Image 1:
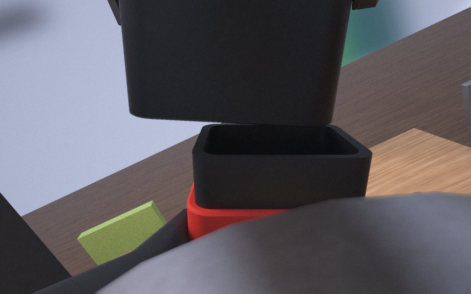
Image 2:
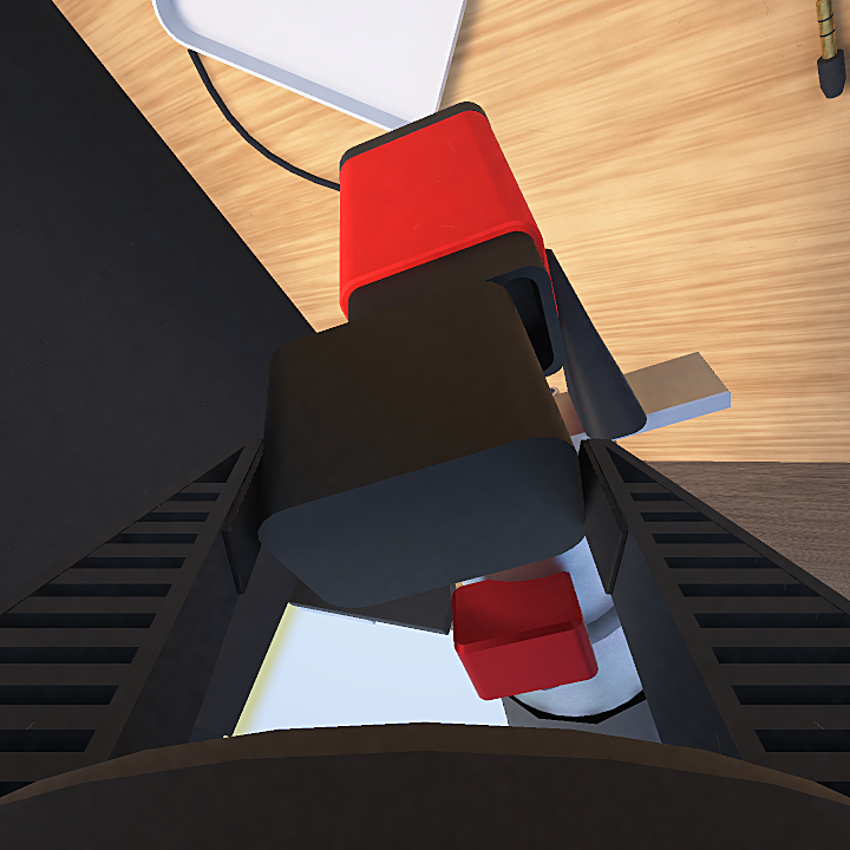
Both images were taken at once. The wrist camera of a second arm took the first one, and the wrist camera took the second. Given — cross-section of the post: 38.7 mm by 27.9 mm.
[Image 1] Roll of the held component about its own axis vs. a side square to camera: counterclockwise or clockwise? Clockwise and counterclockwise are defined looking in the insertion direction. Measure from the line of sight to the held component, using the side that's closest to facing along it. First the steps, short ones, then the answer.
Across its leading end, its midline runs from [146, 101] to [320, 110]
Square to the camera, that would run from [145, 102] to [318, 109]
So it's rolled about 3° clockwise
Final answer: clockwise

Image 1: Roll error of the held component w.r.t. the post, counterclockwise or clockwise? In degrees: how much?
3° clockwise

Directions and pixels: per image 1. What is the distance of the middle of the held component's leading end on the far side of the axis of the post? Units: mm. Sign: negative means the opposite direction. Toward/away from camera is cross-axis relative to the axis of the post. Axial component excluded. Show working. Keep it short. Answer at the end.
Image 1: leading end at [232, 105], post at [275, 137]
Image 2: leading end at [406, 379], post at [461, 351]
Let g be the gap along the axis, d the offset away from image 1's camera, and s the offset to the right in image 1
s ≈ -10.9 mm
In image 1 it looks 7.5 mm out along the axis: 0.96 g + 0.29 d + 0.02 s = 7.5
In image 2 it looks 2.8 mm out along the axis: 0.66 g - 0.75 d - 0.04 s = 2.8
Solving: g = 7.1 mm, d = 3.1 mm
Final answer: 3.1

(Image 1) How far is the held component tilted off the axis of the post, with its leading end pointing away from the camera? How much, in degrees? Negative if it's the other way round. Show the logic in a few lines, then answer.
If it were straight, the held component would be seen about 79° from end-on
It's seen about 78° from end-on
Its rear end leans 79 - 78 = 1° closer to the camera, so its leading end points farther from the camera
Final answer: 1

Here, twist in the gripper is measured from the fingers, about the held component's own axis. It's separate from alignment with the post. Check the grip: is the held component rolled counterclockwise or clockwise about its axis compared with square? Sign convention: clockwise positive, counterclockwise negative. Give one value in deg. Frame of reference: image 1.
-16

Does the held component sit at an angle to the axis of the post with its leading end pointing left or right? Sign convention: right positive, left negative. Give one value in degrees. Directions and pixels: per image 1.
-2
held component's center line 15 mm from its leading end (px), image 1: [234, 43]
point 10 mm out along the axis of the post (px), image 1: [277, 97]
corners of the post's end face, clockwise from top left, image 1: [203, 123], [334, 123], [380, 157], [188, 157]
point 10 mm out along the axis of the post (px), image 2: [469, 386]
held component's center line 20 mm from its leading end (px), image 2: [422, 464]
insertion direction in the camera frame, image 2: [-0.10, -0.74, 0.67]
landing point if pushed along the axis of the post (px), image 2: [404, 354]
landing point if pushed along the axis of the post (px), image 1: [232, 133]
